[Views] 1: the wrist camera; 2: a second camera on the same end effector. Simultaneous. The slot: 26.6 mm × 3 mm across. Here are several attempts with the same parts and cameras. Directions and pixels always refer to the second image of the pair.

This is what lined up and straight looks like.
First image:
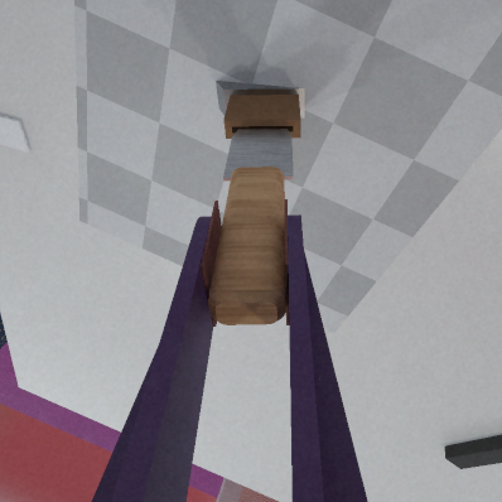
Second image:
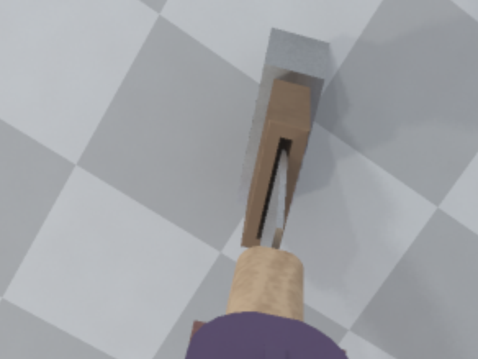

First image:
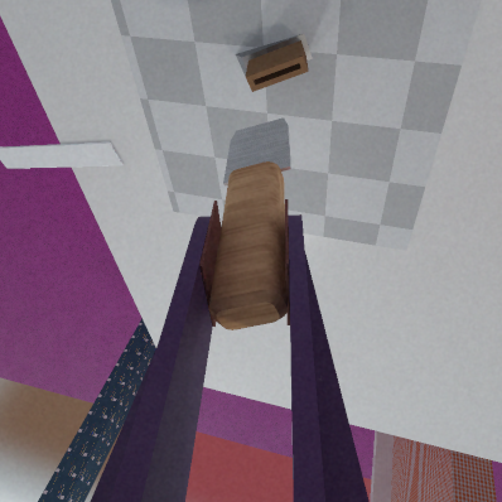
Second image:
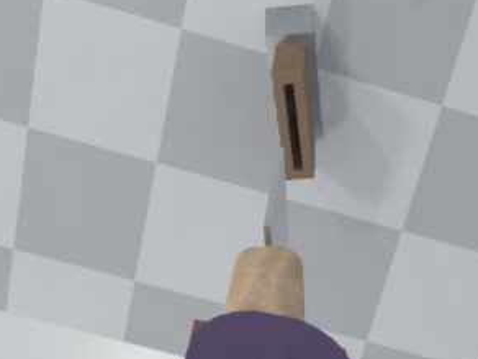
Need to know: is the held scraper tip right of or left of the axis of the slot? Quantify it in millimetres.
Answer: 1 mm left
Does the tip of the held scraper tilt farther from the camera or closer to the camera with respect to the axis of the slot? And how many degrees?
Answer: 0 degrees
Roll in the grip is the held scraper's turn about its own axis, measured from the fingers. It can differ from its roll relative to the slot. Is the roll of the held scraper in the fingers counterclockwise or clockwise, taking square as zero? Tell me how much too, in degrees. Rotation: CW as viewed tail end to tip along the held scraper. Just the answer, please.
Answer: 16 degrees counterclockwise
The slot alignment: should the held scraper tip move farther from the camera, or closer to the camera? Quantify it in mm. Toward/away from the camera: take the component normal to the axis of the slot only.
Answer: 7 mm farther
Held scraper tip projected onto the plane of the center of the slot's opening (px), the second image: x=292, y=104
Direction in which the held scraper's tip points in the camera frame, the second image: [0.02, -0.61, 0.79]

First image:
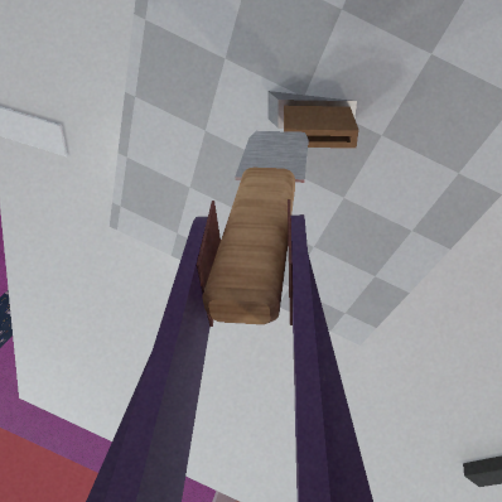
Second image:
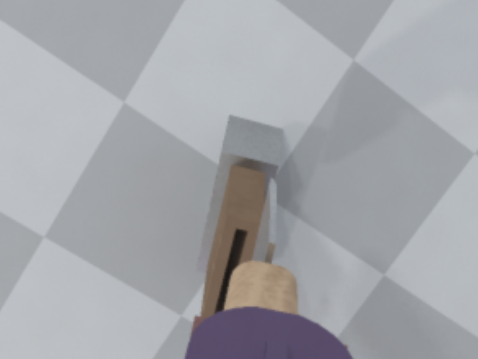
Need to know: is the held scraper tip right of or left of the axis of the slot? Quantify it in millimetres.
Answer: 7 mm right
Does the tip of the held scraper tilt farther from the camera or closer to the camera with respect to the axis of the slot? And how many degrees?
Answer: 6 degrees farther
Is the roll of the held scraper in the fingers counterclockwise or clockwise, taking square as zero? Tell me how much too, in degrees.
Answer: 0 degrees
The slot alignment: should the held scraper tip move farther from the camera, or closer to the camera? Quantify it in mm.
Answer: 17 mm farther
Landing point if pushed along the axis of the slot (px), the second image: x=262, y=216
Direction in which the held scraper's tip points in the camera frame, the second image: [-0.06, -0.53, 0.84]

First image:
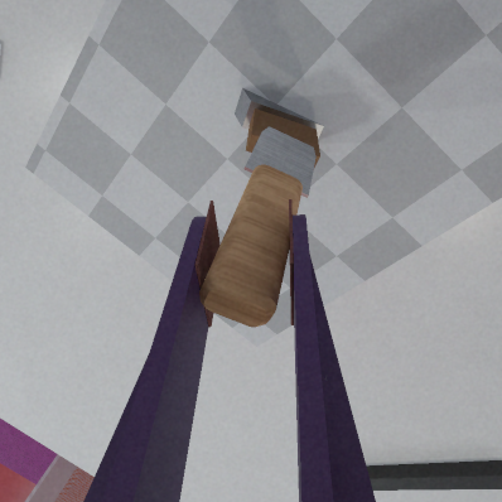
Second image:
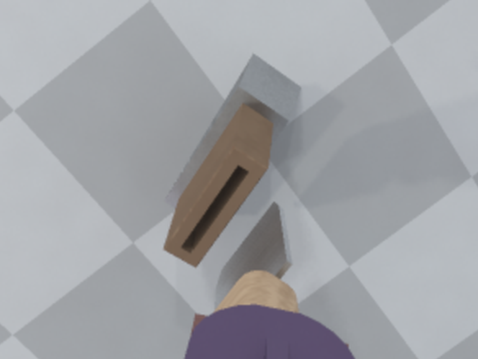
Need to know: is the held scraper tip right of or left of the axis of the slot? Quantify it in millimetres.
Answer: 9 mm right
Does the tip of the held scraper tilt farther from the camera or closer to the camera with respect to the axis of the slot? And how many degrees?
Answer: 9 degrees farther
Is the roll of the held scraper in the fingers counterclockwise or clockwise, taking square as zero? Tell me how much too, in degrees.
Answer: 24 degrees clockwise
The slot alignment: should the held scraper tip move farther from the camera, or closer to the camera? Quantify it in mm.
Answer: 4 mm closer
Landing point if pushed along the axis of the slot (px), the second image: x=248, y=232
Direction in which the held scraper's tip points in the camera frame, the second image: [-0.11, -0.49, 0.87]
